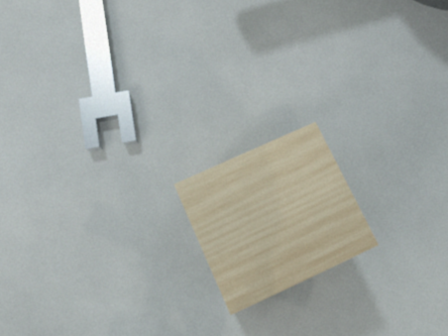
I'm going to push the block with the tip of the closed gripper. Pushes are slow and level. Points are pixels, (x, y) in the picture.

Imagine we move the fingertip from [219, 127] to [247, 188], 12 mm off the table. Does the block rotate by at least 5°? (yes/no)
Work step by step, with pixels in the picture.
In the picture, it goes mostly down.
The center of mass is at [266, 217]. Projected to the push's height, it's at [262, 218].
The push's line passes through the center of mass.
Pushing down, through the center of mass, slides it with almost no turn.
Answer: no
